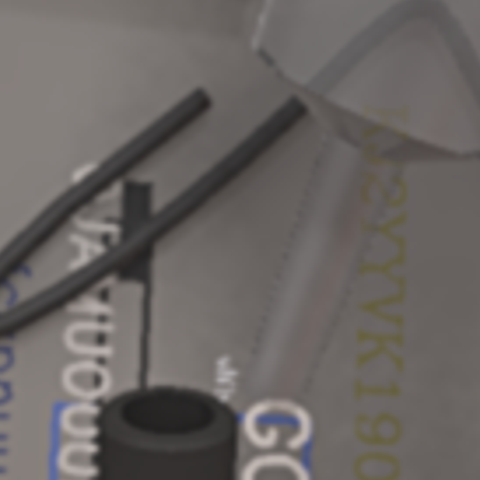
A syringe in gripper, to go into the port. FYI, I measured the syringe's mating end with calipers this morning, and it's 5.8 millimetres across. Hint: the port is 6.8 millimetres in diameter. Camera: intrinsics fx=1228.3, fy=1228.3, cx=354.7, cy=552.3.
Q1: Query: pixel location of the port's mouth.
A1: [168, 413]
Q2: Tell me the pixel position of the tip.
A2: [270, 395]
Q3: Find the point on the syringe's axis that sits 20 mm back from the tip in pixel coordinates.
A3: [372, 132]
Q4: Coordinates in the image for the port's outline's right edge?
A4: [216, 415]
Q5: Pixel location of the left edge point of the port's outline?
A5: [120, 410]
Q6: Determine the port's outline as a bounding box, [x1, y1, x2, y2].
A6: [120, 393, 216, 434]
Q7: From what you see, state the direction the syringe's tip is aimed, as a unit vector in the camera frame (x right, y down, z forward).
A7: [-0.37, 0.81, 0.46]
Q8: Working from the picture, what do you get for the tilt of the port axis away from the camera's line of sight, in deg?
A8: 64.2°
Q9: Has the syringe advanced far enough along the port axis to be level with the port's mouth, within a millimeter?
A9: Yes
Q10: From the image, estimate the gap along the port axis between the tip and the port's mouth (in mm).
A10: 1 mm
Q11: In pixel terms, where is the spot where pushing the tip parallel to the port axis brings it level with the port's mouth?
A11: [270, 404]
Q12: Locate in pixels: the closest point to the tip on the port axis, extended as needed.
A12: [168, 403]
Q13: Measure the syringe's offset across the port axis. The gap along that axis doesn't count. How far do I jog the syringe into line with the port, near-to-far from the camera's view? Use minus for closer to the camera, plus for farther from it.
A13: -2 mm
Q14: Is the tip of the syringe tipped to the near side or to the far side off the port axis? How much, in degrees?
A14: Near side, 0.5°
